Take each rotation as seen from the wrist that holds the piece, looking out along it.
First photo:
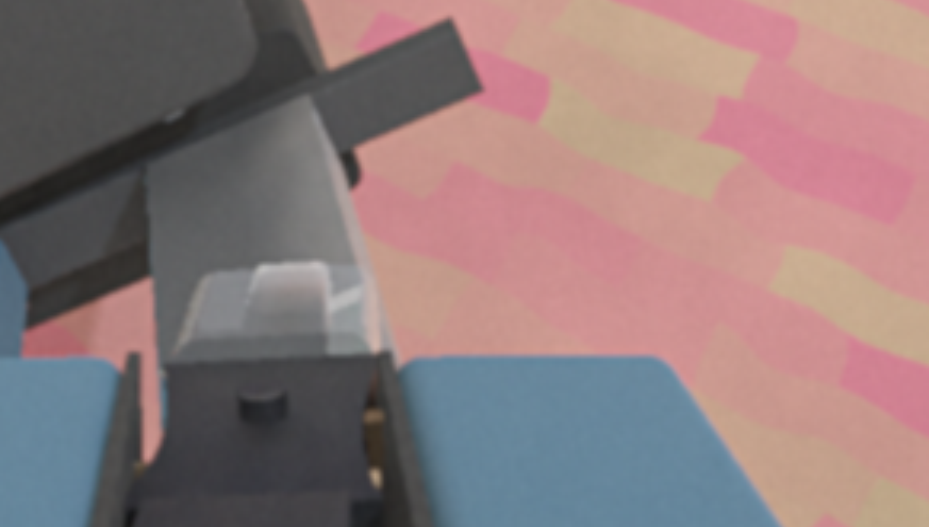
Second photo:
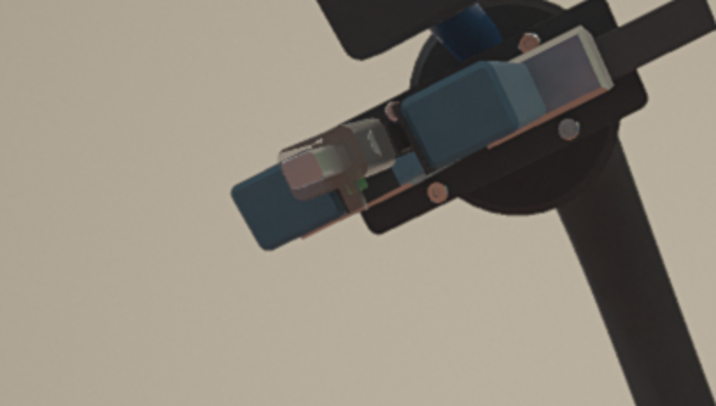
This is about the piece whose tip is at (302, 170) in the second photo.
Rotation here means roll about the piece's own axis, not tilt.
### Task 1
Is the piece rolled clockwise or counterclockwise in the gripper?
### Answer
counterclockwise
